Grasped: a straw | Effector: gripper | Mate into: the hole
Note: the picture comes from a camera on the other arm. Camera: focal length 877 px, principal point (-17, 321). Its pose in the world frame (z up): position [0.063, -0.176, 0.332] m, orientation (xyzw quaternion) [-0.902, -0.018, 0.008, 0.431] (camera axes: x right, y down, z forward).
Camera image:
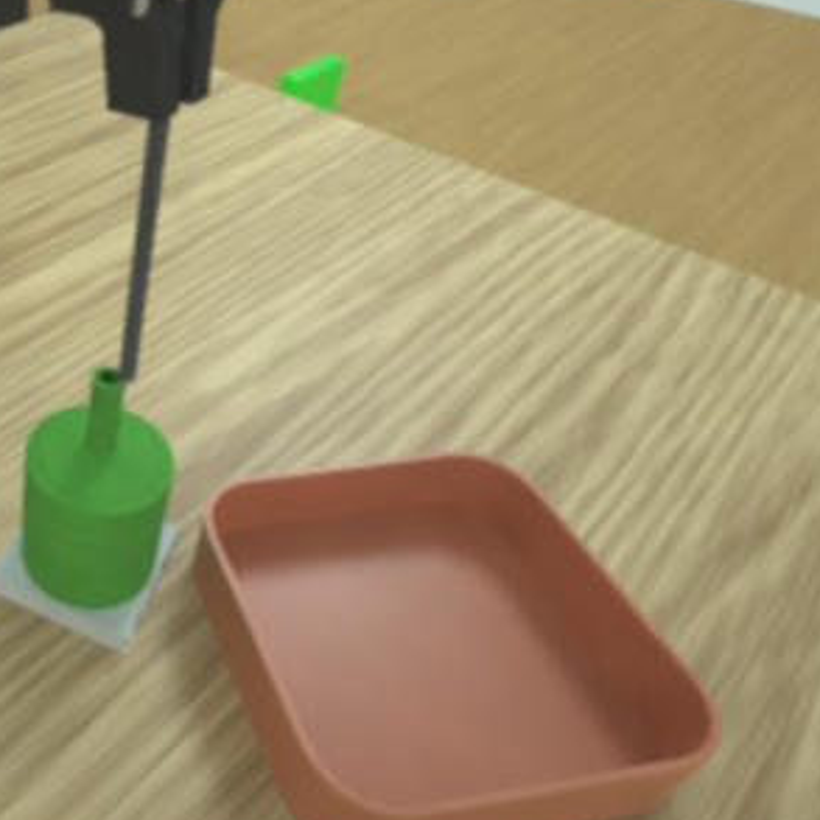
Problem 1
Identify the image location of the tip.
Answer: (126, 376)

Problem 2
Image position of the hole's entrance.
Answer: (109, 377)

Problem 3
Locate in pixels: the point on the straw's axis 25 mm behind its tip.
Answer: (134, 314)

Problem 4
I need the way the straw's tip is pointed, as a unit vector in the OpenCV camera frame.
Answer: [0.01, 0.78, 0.62]

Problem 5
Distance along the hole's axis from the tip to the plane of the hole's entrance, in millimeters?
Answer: 0 mm

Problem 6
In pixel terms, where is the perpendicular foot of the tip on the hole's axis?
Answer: (109, 376)

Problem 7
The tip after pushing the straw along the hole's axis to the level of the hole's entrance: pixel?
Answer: (126, 376)

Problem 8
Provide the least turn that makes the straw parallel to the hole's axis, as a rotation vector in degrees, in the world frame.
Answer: [1, 1, 0]

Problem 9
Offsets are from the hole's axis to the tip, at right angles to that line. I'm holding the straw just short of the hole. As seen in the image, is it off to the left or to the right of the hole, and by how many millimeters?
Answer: To the right, 6 mm

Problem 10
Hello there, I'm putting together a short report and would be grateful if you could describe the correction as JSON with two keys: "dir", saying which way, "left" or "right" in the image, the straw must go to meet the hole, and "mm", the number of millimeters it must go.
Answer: {"dir": "left", "mm": 6}

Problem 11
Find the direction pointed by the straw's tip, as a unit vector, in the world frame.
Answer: [0.01, -0.01, -1.00]

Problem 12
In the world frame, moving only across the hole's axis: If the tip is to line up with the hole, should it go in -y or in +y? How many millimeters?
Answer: 0 mm
